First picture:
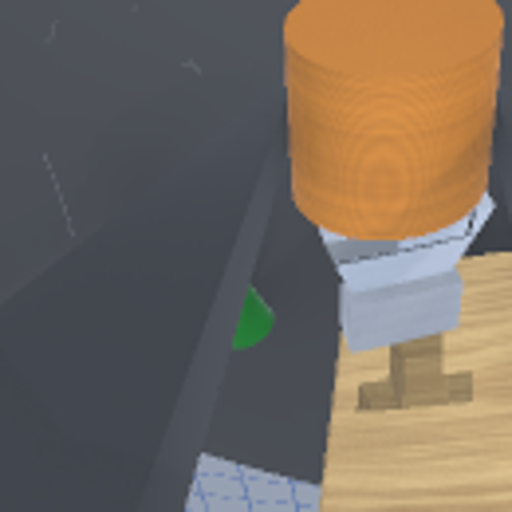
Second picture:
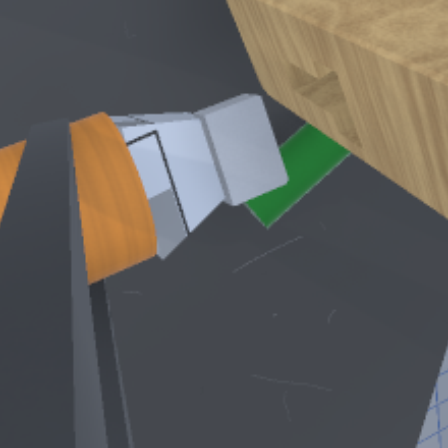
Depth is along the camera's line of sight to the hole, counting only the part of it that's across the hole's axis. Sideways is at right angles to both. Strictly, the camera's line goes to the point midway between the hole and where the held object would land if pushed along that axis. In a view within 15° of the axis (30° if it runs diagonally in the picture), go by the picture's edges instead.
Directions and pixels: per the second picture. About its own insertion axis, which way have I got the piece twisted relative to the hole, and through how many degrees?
Counterclockwise, through 21 degrees.
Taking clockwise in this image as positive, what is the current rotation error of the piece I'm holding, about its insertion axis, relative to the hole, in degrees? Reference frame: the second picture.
-21°
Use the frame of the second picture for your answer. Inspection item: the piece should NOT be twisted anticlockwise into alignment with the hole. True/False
True
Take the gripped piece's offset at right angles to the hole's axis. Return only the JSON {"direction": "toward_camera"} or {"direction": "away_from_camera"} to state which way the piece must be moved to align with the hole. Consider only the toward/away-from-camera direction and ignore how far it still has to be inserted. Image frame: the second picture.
{"direction": "toward_camera"}
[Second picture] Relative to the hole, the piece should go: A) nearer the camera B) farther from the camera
A
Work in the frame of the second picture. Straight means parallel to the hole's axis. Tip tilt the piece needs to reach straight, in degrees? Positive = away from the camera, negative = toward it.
-11°
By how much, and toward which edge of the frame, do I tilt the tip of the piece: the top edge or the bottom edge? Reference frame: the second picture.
9° toward the top edge
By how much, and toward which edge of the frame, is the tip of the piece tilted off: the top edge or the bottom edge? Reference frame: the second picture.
9° toward the bottom edge
